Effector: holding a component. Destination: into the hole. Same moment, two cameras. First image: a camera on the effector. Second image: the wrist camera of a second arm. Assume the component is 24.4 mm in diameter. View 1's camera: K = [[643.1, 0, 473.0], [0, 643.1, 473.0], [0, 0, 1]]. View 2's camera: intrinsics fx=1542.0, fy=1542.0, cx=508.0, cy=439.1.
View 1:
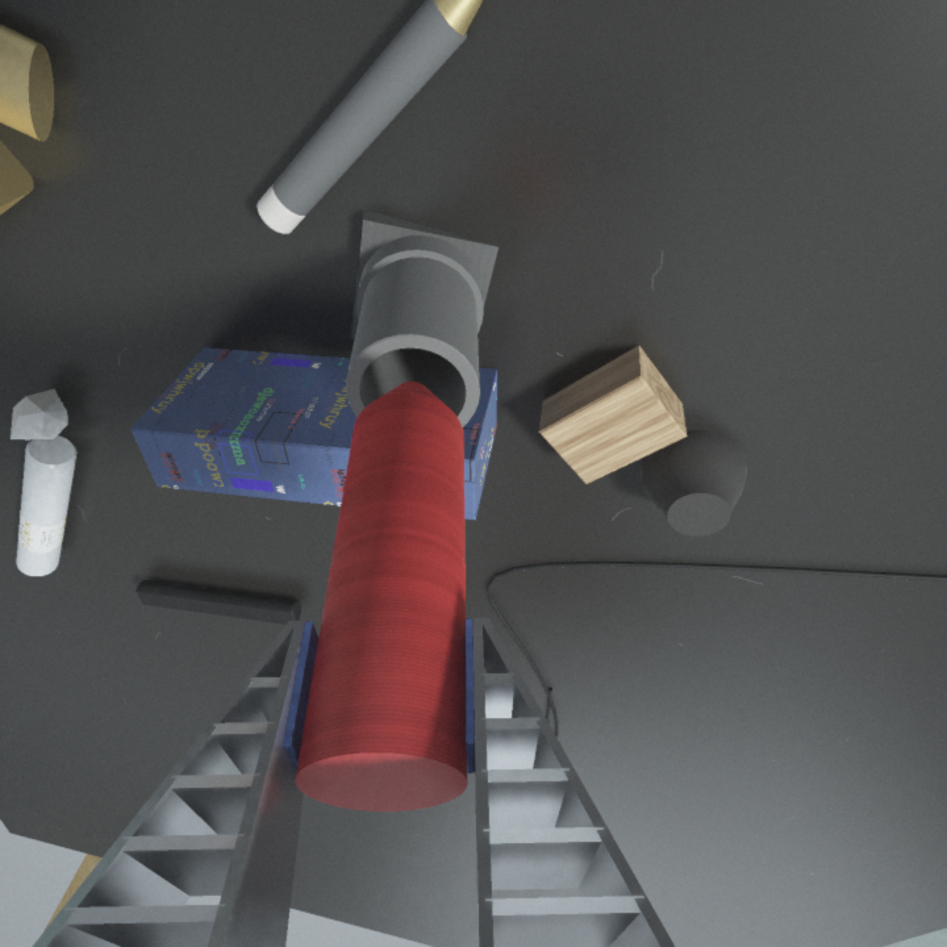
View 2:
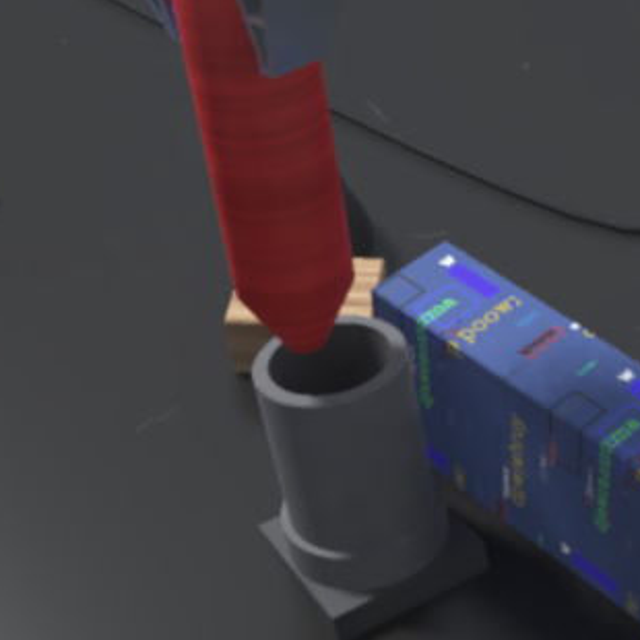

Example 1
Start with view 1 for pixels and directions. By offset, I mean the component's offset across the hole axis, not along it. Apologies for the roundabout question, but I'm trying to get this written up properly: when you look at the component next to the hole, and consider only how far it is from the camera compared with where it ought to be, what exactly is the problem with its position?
It's too close to the camera
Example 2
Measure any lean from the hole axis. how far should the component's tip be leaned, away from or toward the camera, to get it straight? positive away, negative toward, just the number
+2.5°
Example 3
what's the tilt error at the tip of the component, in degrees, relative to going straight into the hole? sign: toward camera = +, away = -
+2.5°
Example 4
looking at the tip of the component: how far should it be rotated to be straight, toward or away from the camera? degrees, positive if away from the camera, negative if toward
+2.5°
